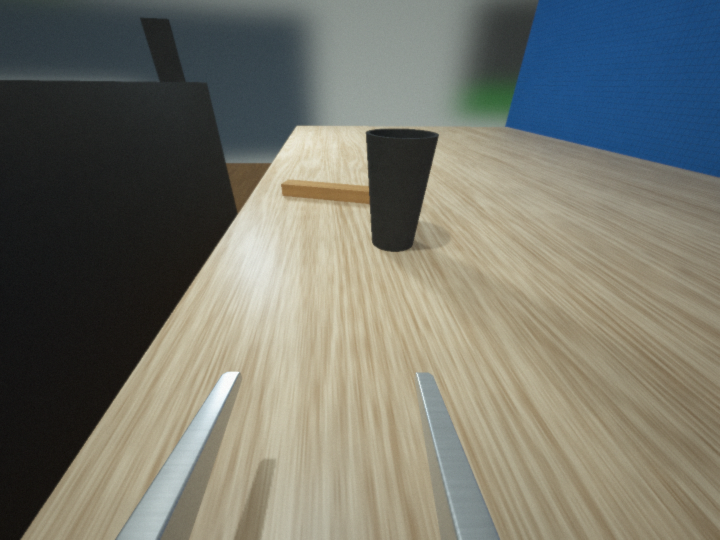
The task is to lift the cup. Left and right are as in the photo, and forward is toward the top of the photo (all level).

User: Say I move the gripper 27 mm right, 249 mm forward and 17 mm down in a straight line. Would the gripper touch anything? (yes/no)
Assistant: yes
